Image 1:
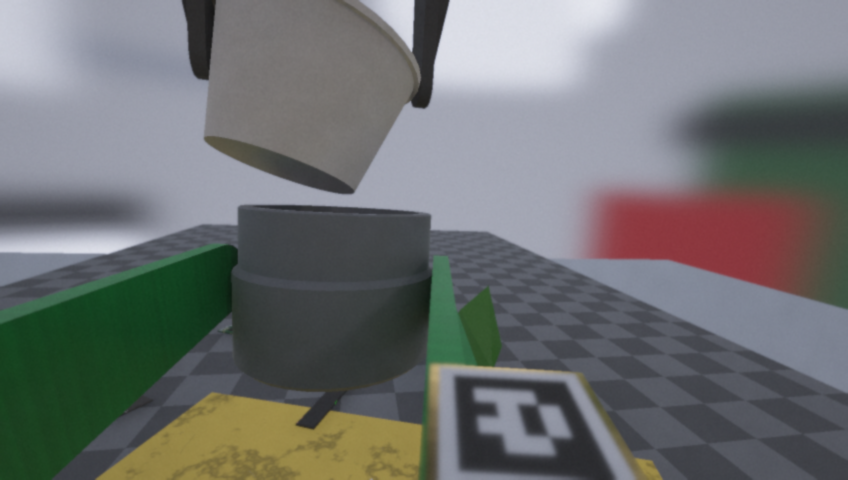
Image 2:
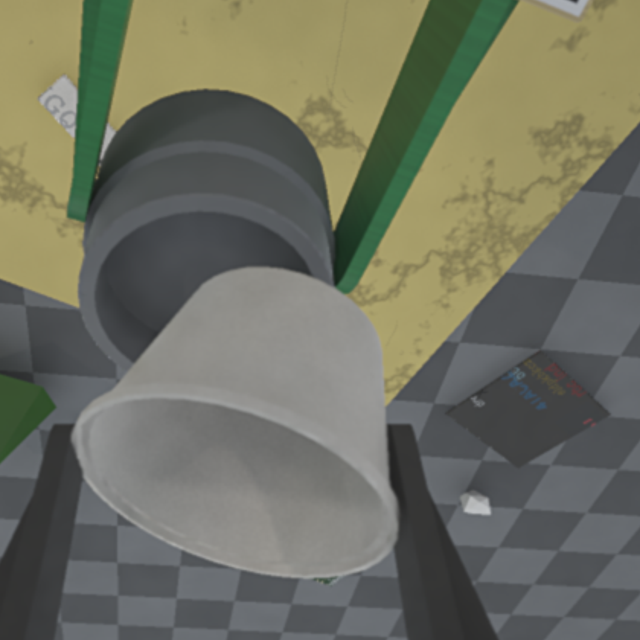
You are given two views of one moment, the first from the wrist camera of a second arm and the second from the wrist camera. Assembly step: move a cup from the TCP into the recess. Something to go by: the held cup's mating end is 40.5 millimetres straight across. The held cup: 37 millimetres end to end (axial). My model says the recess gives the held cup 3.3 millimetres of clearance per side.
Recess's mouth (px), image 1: [340, 209]
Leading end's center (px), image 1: [284, 169]
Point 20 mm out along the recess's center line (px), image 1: [342, 140]
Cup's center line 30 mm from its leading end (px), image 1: [316, 71]
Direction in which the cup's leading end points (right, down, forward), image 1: [-0.28, 0.96, -0.09]
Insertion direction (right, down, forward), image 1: [-0.05, 0.99, 0.12]
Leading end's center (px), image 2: [281, 343]
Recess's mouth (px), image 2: [206, 308]
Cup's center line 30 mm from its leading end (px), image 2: [240, 466]
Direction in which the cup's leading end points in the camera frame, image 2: [0.28, -0.79, 0.55]
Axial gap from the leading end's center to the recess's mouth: 10.5 mm
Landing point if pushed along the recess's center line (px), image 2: [280, 310]
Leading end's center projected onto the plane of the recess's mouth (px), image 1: [284, 206]
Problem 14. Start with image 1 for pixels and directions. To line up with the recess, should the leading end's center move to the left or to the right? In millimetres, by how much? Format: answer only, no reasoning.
Right, 15.6 mm
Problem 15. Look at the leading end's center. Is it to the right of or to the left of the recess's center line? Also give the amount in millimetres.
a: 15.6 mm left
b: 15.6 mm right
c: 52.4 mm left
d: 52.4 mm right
a
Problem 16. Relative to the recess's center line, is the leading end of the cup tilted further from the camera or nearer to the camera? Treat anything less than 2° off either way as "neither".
Nearer
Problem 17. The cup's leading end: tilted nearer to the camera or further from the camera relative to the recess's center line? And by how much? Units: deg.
Nearer, 7°
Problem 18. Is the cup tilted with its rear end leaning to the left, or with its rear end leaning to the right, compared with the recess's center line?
Right
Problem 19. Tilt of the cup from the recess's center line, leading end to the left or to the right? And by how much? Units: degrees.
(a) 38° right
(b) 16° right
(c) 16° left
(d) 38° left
c
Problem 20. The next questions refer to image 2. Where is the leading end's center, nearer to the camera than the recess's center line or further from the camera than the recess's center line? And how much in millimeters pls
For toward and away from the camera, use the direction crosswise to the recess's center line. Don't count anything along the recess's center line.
Further, 0.3 mm
